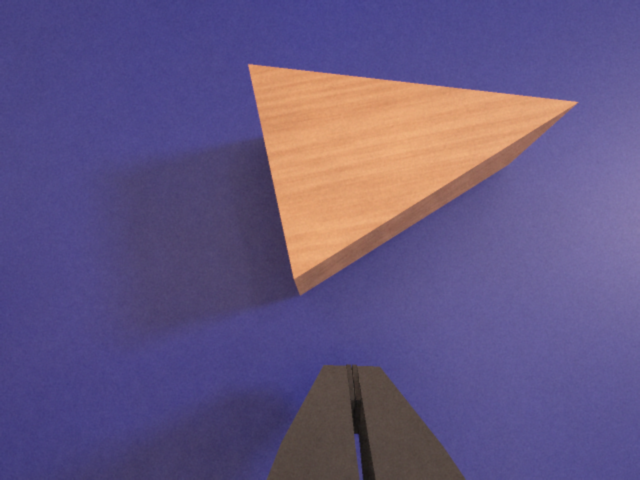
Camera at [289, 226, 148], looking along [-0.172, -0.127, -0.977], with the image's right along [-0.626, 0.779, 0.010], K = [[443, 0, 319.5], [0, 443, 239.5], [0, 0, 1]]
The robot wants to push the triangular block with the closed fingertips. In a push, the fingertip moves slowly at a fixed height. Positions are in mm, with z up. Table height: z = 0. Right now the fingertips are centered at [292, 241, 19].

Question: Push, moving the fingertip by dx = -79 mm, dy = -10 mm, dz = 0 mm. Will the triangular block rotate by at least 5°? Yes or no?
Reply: Yes

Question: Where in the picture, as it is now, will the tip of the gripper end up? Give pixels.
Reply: [480, 151]

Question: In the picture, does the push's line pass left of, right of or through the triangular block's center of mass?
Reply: Right of it

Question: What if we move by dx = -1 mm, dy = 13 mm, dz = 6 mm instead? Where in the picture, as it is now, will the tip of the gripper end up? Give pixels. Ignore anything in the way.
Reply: [395, 412]

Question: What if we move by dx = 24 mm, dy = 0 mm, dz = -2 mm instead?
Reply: [296, 451]
